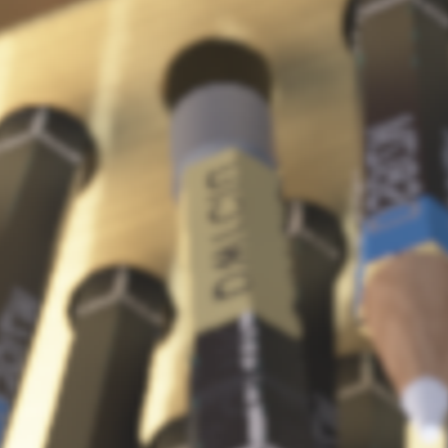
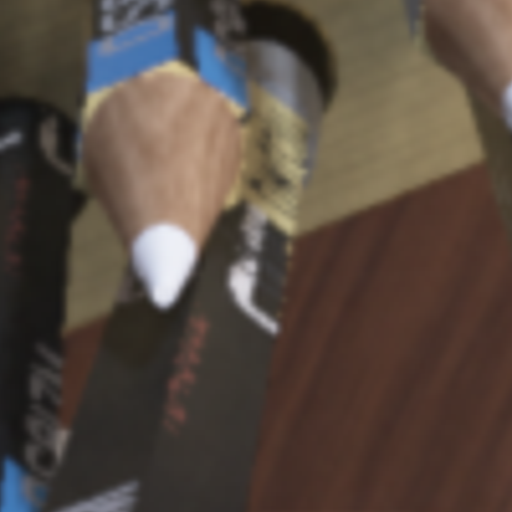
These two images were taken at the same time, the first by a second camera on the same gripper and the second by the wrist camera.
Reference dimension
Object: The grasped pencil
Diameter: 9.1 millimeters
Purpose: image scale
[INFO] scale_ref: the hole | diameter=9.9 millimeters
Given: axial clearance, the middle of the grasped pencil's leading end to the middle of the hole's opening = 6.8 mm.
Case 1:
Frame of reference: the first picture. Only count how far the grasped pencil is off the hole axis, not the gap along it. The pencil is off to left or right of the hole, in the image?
Right
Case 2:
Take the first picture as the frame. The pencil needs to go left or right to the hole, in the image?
Left
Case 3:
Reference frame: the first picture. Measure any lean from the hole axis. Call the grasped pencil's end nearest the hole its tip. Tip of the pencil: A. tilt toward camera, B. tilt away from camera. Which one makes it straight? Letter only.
B
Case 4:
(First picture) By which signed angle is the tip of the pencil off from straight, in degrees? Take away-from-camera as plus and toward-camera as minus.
-7°
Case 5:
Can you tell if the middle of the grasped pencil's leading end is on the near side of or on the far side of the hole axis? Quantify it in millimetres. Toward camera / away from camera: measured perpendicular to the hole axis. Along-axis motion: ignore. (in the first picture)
Far side, 0.3 mm
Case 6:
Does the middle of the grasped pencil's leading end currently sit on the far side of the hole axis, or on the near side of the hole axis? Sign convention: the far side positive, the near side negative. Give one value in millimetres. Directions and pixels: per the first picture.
+0.3
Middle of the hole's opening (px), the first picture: (219, 90)
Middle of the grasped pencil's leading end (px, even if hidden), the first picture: (222, 123)
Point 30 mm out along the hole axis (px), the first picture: (196, 240)
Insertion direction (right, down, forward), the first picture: [-0.08, -0.37, 0.93]
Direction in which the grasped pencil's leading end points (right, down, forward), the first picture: [-0.17, -0.48, 0.86]
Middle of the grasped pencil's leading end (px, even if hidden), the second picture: (252, 106)
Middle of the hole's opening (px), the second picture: (258, 73)
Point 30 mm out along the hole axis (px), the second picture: (277, 266)
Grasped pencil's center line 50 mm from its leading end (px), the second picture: (185, 370)
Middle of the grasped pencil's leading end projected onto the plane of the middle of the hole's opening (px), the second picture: (249, 68)
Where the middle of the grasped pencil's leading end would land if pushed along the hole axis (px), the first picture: (226, 93)
